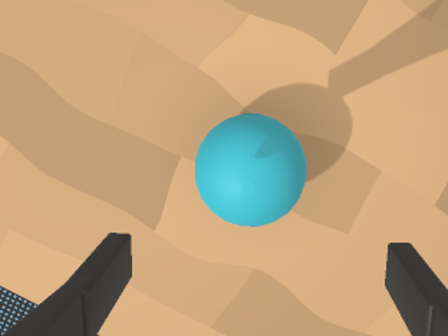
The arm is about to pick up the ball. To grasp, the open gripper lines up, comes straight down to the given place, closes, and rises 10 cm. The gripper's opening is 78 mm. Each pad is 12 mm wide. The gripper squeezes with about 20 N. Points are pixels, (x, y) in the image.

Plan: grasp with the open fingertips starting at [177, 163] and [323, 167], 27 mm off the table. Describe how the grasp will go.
It's held firmly, and lifts cleanly.
